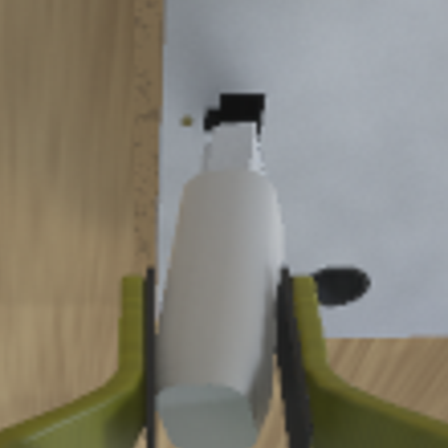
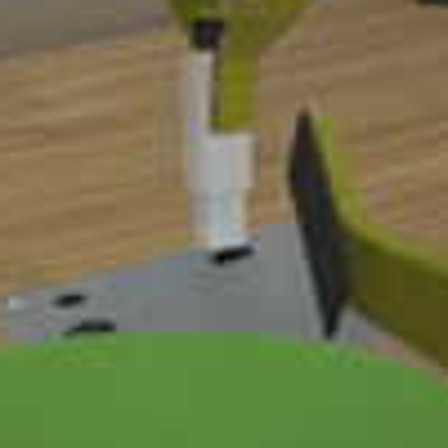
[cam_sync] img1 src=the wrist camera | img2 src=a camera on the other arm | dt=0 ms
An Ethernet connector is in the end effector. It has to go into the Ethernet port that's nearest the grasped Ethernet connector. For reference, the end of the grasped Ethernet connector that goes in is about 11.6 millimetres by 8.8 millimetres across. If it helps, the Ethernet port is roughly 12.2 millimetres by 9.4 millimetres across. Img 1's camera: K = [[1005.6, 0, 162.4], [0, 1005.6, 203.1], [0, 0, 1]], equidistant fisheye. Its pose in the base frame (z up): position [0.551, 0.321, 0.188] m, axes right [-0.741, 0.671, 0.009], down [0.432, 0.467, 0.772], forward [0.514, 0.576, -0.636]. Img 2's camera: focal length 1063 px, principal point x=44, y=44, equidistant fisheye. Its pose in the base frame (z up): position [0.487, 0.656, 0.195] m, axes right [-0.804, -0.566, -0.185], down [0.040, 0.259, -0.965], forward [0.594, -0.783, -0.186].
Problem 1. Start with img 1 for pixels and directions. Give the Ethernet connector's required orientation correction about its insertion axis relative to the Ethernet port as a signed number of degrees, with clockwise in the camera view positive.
15°
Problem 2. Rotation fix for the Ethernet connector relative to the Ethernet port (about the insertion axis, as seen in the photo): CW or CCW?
CW
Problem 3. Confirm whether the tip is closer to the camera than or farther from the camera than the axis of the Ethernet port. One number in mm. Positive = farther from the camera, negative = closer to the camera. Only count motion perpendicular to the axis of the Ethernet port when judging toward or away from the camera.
+2.7
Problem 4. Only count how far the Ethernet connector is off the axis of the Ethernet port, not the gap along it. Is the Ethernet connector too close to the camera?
No.
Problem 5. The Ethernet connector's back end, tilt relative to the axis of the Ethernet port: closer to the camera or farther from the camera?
Closer
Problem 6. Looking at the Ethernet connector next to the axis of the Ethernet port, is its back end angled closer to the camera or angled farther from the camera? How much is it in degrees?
11° closer
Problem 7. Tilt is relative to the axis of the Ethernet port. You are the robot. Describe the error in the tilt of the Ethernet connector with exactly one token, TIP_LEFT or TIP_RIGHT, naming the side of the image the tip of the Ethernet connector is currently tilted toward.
TIP_RIGHT
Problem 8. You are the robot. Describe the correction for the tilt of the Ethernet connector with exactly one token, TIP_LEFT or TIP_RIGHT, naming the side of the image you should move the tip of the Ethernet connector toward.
TIP_LEFT
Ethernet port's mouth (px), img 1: x=240, y=121
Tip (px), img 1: x=241, y=151
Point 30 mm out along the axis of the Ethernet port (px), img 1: x=252, y=273
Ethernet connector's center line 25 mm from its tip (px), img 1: x=228, y=259
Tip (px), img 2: x=220, y=244
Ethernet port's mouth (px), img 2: x=231, y=256
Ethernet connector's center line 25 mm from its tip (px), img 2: x=217, y=155
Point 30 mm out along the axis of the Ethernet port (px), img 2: x=216, y=155
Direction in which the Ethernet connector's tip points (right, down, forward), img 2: [0.05, 1.00, 0.01]
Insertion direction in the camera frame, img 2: [0.19, 0.96, 0.19]
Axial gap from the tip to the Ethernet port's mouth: 4.3 mm
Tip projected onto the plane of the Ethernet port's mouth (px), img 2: x=222, y=258
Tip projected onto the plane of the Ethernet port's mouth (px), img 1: x=239, y=132
